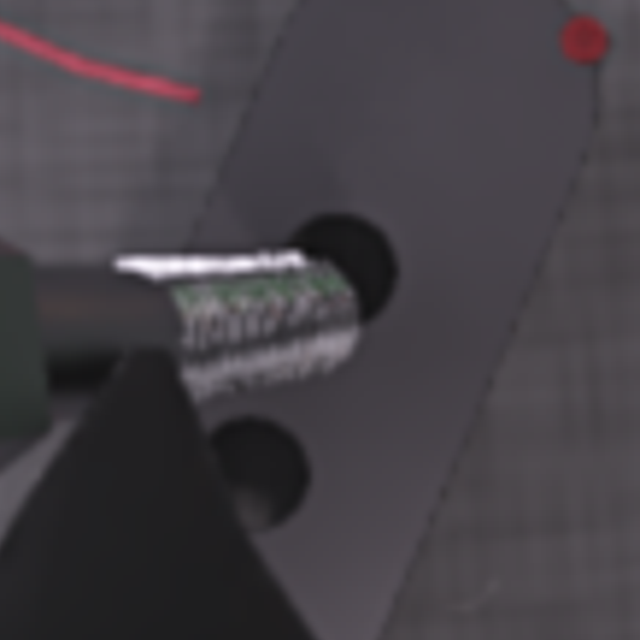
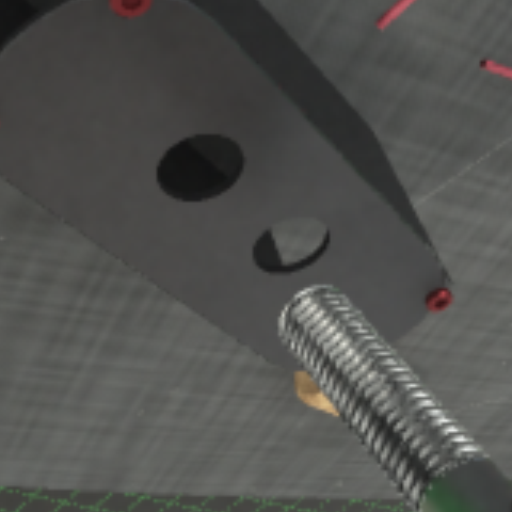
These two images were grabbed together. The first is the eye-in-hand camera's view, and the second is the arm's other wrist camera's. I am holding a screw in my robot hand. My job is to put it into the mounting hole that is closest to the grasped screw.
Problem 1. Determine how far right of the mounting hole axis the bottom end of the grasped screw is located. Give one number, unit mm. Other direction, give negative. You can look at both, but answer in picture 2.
-1.1
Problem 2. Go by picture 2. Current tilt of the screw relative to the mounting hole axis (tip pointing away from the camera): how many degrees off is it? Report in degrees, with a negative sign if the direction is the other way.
11
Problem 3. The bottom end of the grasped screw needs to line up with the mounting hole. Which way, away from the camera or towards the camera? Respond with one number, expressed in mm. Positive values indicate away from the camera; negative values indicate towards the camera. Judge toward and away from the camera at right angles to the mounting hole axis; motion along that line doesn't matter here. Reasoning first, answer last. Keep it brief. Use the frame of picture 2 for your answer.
Tip at (311, 315), mounting hole at (291, 246)
Gap along the axis ≈ 18.3 mm
Pushed straight in, it lands at (278, 231)
Its miss has a component of 18.4 px towards the camera
Scale that way ≈ 3.94 px/mm
Offset = 18.4 / 3.94 = 4.7 mm
Answer: 4.7
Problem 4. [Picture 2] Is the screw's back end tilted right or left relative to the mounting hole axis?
Right
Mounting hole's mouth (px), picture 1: (339, 270)
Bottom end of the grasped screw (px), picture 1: (307, 316)
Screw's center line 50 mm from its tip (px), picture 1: (69, 341)
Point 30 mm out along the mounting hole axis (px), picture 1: (323, 279)
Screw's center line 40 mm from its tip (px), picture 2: (451, 485)
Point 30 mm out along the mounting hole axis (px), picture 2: (347, 388)
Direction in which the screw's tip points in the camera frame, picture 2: [-0.48, -0.51, 0.72]
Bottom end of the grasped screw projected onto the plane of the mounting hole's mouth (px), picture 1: (318, 306)
